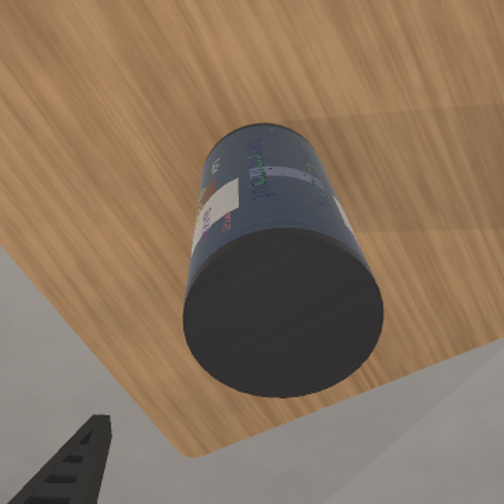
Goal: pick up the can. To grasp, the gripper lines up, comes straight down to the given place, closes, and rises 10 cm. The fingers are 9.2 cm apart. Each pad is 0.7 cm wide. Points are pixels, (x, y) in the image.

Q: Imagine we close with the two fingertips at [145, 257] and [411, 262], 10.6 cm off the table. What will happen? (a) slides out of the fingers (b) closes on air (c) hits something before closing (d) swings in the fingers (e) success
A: e
